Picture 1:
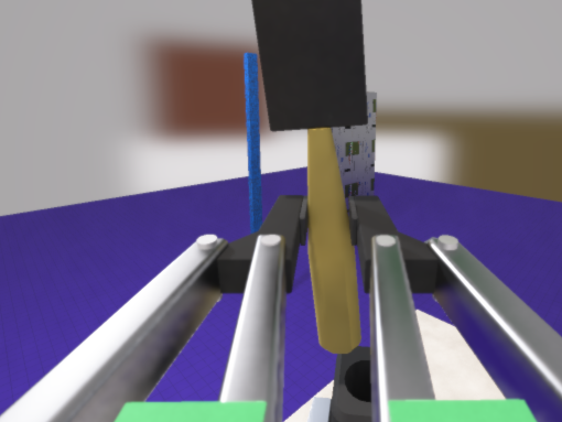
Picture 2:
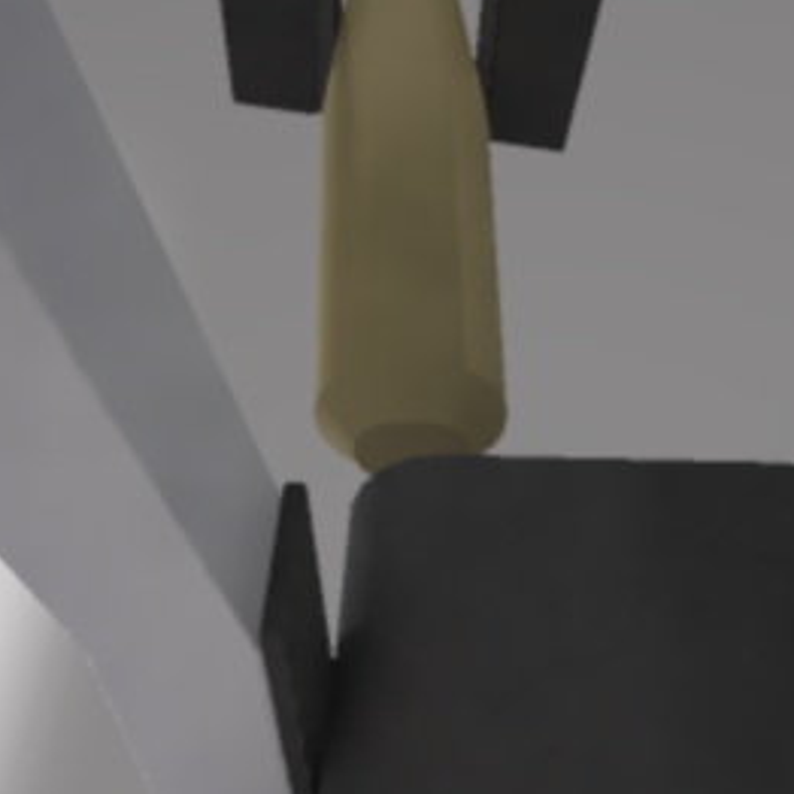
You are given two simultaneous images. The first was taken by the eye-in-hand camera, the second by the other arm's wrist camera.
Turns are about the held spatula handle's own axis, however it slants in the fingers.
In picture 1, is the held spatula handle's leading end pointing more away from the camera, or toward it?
Away
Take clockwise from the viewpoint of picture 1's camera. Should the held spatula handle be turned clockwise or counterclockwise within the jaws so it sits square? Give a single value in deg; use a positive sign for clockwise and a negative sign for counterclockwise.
-4
